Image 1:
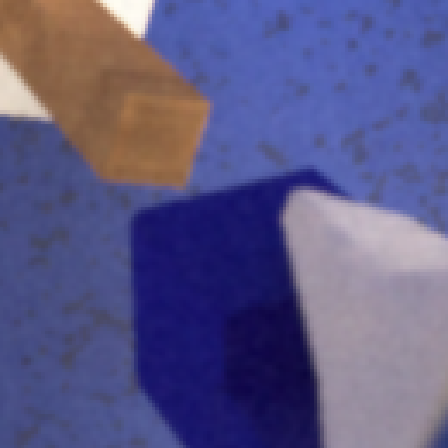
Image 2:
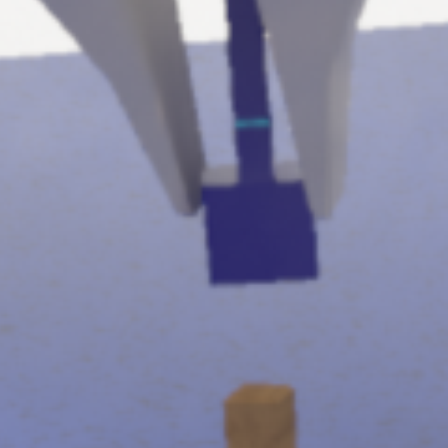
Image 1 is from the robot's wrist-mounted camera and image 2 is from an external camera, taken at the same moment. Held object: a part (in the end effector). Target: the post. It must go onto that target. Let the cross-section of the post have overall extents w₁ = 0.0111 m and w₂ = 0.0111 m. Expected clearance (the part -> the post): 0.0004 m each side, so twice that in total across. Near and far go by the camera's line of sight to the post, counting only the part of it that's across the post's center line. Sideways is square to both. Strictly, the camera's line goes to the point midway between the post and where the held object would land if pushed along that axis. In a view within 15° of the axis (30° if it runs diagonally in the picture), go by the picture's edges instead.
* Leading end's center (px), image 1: [226, 278]
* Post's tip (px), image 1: [161, 146]
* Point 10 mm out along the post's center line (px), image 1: [198, 185]
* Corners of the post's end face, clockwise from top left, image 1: [137, 108], [204, 115], [183, 182], [117, 177]
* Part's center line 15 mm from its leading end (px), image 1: [303, 357]
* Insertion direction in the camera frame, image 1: [-0.34, -0.39, 0.86]
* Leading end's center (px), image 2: [264, 272]
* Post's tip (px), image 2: [258, 389]
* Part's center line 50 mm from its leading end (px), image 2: [244, 12]
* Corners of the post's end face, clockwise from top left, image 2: [230, 394], [244, 382], [286, 384], [273, 396]
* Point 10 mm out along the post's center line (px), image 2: [256, 340]
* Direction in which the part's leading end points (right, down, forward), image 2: [0.04, 0.95, 0.30]
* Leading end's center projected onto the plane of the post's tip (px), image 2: [270, 393]
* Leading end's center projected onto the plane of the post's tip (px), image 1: [133, 170]

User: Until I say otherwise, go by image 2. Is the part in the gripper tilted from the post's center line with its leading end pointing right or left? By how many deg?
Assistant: Right, 2°

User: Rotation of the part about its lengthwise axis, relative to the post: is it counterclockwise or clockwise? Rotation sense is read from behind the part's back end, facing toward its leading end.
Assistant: Counterclockwise

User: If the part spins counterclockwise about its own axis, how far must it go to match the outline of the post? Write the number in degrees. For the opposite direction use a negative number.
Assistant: -18

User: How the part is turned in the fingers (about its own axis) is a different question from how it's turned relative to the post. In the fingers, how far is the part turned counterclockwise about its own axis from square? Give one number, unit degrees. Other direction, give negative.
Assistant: 20

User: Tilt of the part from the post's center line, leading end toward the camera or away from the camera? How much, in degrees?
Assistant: Toward, 1°

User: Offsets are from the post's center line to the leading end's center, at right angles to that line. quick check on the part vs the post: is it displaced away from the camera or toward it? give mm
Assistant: toward the camera, 3.6 mm

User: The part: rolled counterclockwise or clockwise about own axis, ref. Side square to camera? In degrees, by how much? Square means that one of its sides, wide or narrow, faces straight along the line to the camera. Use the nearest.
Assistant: Clockwise, 1°
